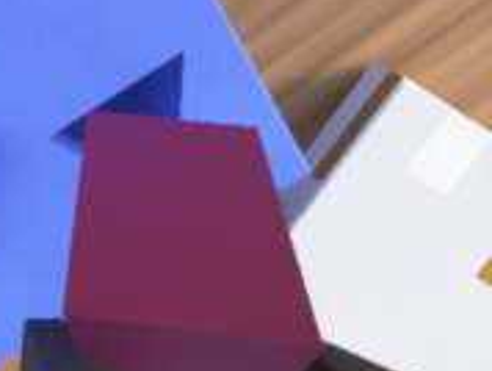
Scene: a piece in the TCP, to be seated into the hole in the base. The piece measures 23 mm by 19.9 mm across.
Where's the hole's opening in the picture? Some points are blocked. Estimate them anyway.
[135, 131]
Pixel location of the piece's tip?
[164, 163]
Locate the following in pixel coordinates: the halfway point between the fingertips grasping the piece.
[149, 342]
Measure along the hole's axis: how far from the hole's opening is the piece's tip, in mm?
13.3 mm
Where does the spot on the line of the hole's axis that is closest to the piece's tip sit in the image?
[169, 156]
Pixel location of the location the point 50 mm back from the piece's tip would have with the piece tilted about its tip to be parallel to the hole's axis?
[333, 290]
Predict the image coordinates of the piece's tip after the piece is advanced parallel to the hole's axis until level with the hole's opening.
[131, 138]
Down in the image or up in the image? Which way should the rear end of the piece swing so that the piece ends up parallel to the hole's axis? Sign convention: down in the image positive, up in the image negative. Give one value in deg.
1
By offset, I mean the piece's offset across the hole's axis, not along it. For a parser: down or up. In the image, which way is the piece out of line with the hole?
down
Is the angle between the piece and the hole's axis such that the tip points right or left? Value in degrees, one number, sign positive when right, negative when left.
20
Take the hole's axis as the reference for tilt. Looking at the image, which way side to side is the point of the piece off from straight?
Right
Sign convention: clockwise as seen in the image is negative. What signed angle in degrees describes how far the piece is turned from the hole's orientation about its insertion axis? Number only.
-36
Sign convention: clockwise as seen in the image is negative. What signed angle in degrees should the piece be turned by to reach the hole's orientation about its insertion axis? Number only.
36
